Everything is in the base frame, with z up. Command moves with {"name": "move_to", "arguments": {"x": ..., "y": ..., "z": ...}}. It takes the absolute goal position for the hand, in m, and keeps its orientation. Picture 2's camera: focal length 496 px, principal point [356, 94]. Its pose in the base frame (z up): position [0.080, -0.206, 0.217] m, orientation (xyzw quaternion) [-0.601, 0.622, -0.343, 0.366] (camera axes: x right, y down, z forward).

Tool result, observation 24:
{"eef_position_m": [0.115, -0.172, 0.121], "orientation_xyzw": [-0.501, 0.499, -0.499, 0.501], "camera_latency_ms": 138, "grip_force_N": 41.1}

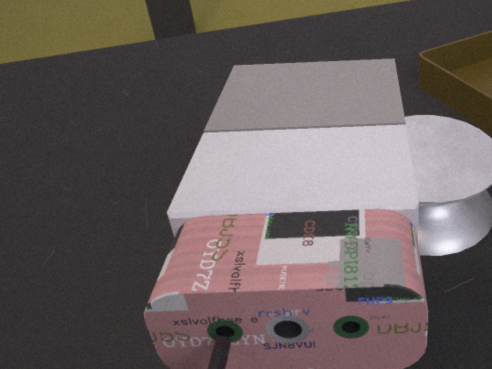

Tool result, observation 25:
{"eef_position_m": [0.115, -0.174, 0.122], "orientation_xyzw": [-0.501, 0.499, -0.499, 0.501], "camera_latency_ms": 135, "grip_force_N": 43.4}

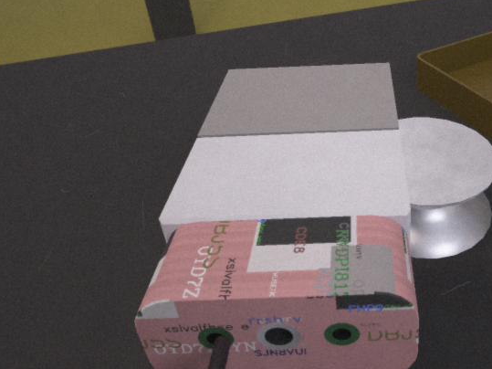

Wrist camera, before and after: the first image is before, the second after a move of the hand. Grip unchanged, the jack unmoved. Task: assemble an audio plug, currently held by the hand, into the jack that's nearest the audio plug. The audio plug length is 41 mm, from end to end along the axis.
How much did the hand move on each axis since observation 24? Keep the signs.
[0.000, -0.002, 0.001]
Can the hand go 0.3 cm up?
{"name": "move_to", "arguments": {"x": 0.115, "y": -0.174, "z": 0.125}}
